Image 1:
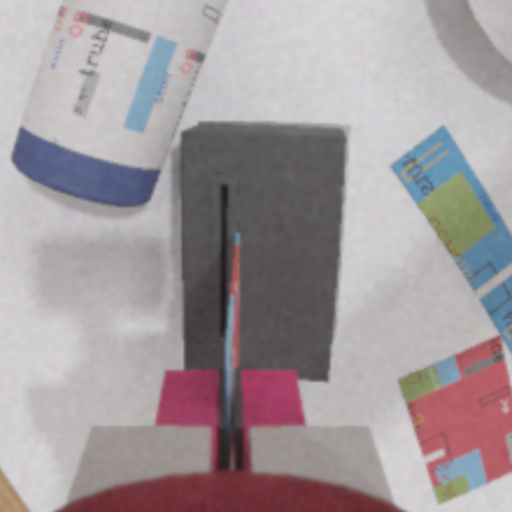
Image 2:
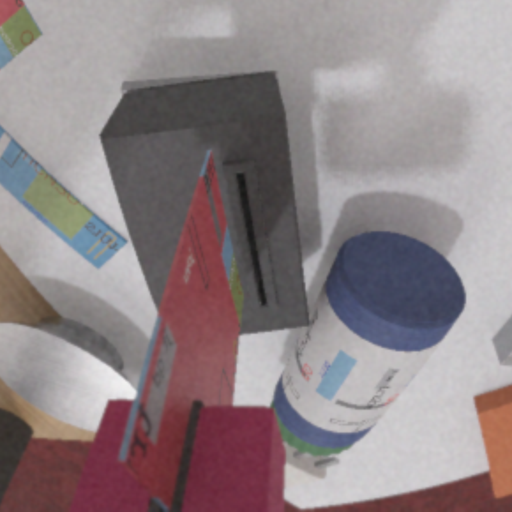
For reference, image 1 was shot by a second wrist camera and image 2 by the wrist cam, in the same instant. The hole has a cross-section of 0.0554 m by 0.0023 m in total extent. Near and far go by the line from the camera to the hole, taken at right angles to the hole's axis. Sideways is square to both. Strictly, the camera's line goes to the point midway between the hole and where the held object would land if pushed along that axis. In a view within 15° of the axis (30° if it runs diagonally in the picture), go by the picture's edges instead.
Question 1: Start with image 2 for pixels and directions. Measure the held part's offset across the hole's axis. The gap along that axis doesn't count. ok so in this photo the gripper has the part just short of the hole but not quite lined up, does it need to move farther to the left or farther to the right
farther to the right

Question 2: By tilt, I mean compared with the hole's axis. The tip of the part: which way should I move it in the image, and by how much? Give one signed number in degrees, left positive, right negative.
6°

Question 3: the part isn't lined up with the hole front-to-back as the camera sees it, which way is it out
forward, toward the camera

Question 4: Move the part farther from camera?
Yes
